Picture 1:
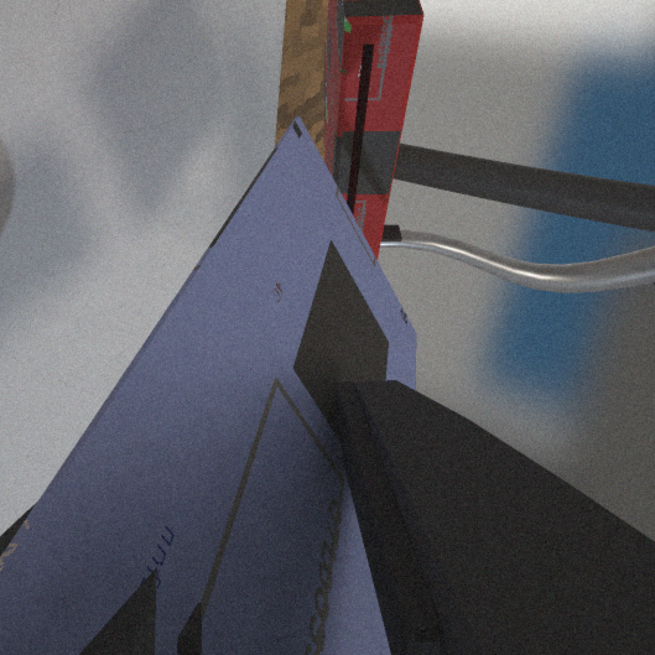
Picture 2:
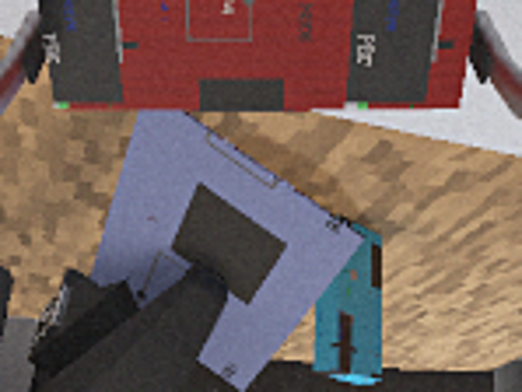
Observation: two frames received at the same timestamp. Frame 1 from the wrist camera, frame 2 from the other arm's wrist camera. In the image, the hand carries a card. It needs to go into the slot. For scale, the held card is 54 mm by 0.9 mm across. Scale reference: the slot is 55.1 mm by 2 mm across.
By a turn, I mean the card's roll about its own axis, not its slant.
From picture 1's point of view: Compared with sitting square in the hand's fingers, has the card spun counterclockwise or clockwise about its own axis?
counterclockwise
